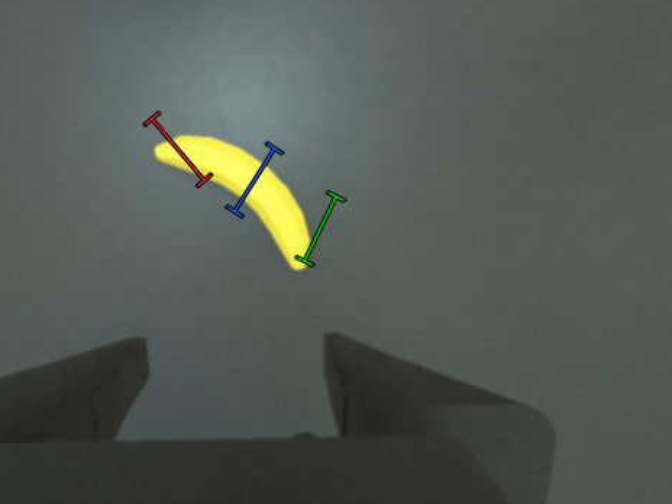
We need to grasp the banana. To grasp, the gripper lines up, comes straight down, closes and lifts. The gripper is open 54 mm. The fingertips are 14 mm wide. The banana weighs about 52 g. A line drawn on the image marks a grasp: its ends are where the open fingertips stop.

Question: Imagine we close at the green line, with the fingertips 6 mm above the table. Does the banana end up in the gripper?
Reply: No.
